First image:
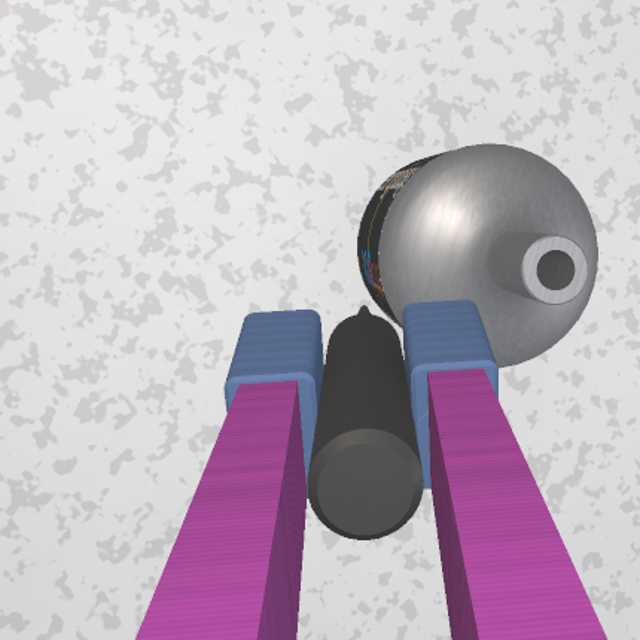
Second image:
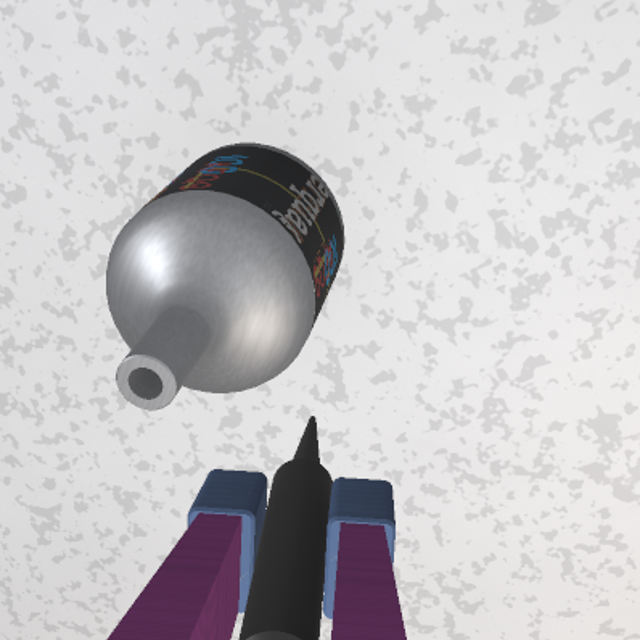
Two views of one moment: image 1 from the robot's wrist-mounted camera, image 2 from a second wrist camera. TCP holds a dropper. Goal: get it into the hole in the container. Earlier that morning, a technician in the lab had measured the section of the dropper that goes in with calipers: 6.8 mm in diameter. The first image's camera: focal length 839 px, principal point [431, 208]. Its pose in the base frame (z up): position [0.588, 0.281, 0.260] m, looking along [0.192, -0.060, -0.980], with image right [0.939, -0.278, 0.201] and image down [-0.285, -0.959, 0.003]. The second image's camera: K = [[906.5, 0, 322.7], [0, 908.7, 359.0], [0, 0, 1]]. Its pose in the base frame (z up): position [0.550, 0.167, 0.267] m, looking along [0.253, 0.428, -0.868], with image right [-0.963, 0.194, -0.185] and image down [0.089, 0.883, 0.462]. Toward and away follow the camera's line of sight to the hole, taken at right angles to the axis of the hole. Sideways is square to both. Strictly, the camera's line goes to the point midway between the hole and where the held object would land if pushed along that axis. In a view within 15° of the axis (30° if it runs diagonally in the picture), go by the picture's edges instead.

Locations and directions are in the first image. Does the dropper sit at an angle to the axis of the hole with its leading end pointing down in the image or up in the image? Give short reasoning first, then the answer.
Leading end at [364, 308]
50 mm back along its center line: [364, 402]
If it were straight, that would be at [414, 358]
The difference has a component of 42.9 px down in the image
At about 8.23 px/mm, that's 42.9 / 8.23 = 5.2 mm
Its tail end leans asin(5.2 / 50) = 6° that way, so its leading end points up in the image
=> up
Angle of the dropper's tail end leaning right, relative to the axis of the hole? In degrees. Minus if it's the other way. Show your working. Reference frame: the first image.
Leading end at [364, 308]
50 mm back along its center line: [364, 402]
If it were straight, that would be at [414, 358]
The difference has a component of 48.4 px left
At about 8.16 px/mm, that's 48.4 / 8.16 = 5.9 mm
Its tail end leans asin(5.9 / 50) = 7° that way, so its leading end points right
=> -7
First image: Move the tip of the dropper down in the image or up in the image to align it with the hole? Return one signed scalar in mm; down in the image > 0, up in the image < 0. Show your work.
Leading end at [364, 308], hole at [555, 270]
Gap along the axis ≈ 10.9 mm
Pushed straight in, it lands at [357, 302]
Its miss has a component of 28.0 px down in the image
Scale that way ≈ 5.06 px/mm
Offset = 28.0 / 5.06 = 5.5 mm
=> -5.5
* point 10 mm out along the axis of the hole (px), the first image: [574, 274]
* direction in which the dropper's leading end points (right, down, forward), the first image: [-0.08, -0.11, 0.99]
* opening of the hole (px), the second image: [145, 383]
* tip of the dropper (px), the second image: [312, 419]
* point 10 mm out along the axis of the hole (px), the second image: [129, 406]
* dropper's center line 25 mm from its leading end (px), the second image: [303, 480]
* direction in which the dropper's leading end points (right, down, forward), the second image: [0.06, -0.38, 0.92]
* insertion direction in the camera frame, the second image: [0.18, -0.46, 0.87]
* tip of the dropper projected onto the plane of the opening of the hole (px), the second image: [322, 393]
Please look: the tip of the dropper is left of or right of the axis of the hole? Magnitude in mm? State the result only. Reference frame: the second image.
35.2 mm right
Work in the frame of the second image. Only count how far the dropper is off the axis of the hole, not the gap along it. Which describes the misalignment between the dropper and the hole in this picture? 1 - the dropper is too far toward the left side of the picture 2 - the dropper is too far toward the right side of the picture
2
